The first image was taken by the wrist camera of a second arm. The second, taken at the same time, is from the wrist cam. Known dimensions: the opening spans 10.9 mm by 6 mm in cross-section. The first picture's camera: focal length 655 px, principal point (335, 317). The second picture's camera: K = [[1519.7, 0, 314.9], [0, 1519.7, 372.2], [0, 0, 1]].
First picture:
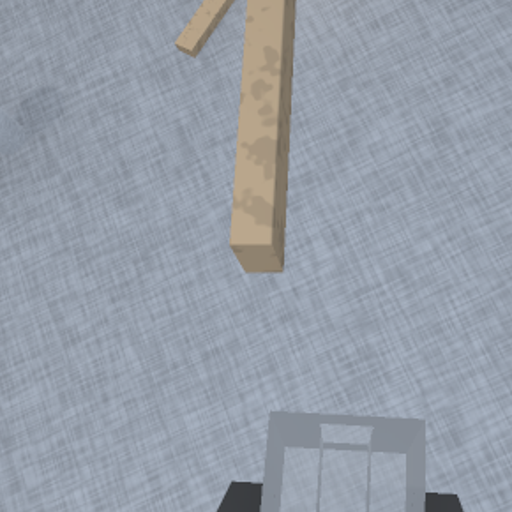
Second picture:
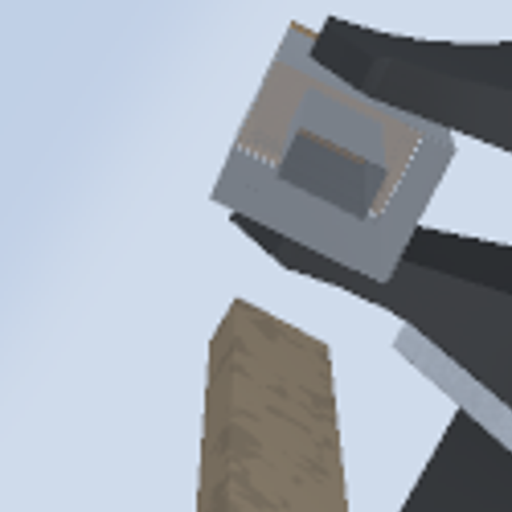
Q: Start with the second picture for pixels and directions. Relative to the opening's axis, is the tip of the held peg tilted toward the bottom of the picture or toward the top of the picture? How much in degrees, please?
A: up, 3.9°
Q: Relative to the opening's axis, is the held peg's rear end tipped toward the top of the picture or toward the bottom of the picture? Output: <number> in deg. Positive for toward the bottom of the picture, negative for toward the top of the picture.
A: 3.9
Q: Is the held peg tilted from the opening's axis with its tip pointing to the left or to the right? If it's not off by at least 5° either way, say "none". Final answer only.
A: none
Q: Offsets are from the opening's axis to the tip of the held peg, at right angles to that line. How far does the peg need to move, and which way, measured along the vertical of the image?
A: 12 mm toward the top
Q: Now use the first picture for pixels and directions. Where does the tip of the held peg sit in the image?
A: (257, 259)
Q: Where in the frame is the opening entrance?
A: (346, 434)
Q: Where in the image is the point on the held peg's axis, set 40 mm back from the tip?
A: (271, 19)
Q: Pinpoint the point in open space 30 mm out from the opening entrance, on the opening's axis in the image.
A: (357, 224)
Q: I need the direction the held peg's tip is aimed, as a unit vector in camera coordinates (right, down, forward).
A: [-0.02, 0.96, -0.29]
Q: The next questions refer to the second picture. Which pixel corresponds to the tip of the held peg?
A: (269, 344)
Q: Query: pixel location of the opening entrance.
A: (332, 174)
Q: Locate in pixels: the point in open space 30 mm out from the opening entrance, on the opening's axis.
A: (327, 239)
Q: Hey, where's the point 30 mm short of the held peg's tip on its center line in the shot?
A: (272, 482)
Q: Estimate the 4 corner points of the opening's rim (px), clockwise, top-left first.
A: (299, 128), (388, 172), (363, 220), (275, 176)
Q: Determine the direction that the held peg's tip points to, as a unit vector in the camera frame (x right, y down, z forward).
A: [-0.04, -0.38, 0.92]
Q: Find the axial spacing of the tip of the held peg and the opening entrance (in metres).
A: 0.024 m
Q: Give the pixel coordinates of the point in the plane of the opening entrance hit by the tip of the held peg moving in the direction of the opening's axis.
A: (280, 280)
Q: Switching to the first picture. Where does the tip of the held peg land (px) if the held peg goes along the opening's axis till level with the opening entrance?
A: (239, 428)
